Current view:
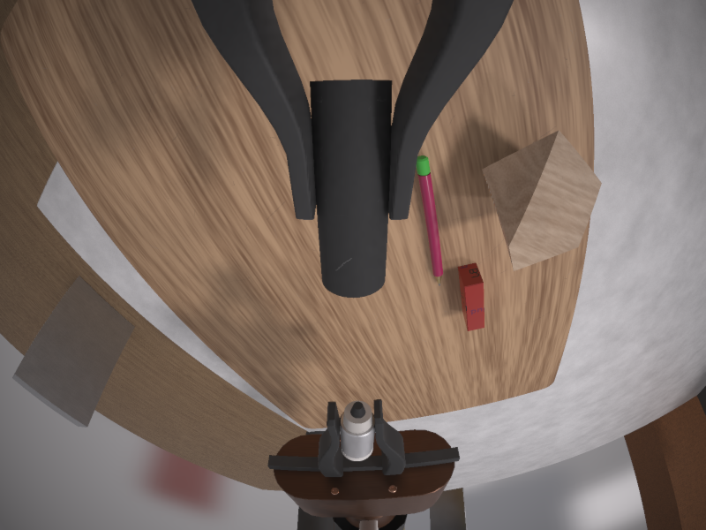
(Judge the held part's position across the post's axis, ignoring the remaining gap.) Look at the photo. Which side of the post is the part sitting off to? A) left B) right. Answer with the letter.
A

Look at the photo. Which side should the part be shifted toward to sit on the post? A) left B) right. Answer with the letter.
B

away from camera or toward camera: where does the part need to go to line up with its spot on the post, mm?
away from camera, 2.7 mm

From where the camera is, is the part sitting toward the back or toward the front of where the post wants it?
front

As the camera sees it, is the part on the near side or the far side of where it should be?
the near side
